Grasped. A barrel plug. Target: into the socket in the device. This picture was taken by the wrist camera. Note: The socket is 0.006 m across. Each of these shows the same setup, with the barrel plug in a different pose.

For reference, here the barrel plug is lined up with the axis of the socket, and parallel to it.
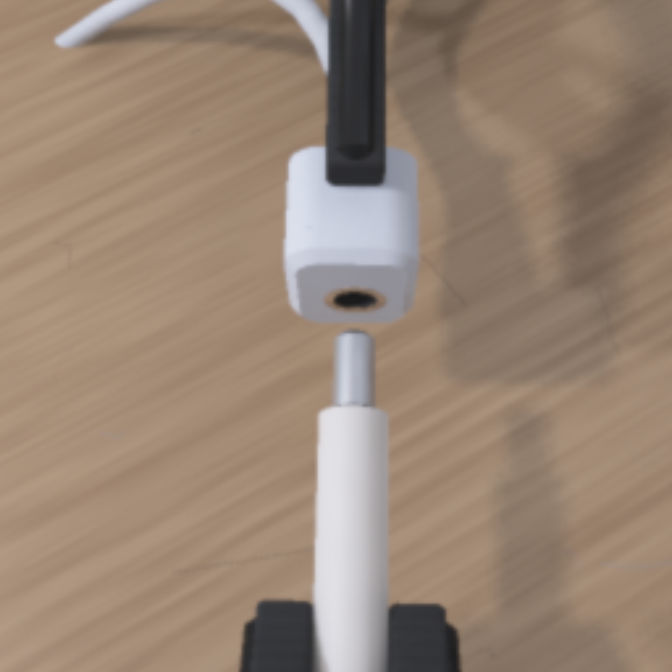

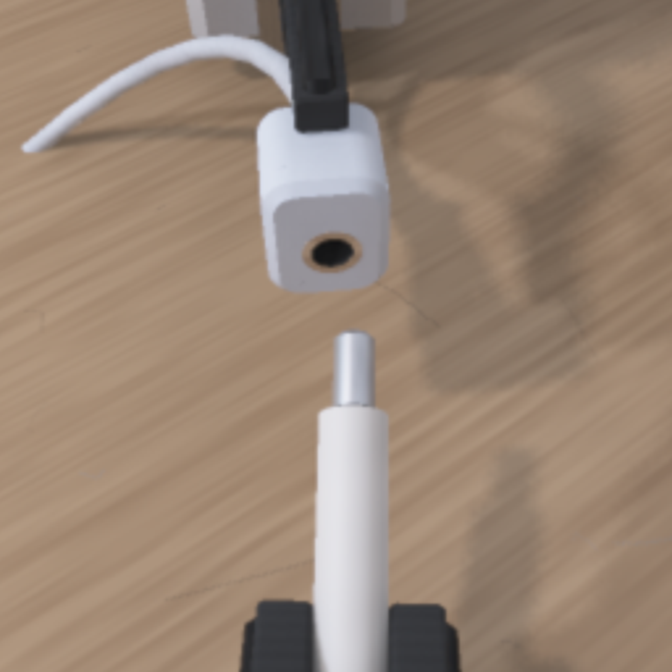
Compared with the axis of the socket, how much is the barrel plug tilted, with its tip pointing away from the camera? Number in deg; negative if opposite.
-15
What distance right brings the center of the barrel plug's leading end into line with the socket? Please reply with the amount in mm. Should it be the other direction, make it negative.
-2
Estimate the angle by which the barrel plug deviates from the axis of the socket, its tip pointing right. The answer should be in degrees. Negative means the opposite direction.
+7
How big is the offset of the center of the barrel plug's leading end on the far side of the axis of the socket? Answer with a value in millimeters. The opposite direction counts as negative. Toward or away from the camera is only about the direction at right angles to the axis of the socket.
+3
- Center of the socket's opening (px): (332, 253)
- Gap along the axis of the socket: 12 mm

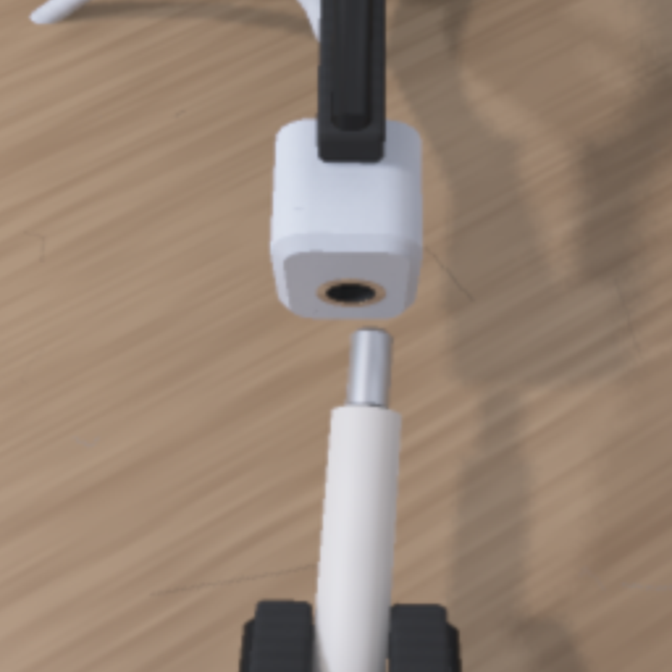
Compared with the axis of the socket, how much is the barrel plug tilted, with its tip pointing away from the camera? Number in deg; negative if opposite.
-3
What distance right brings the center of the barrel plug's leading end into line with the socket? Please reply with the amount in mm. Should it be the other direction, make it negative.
-3
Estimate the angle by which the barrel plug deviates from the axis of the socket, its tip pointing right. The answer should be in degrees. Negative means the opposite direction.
+3
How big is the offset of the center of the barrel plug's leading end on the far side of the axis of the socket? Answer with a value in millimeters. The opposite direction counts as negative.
+12
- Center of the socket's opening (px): (350, 293)
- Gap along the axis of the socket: 0 mm
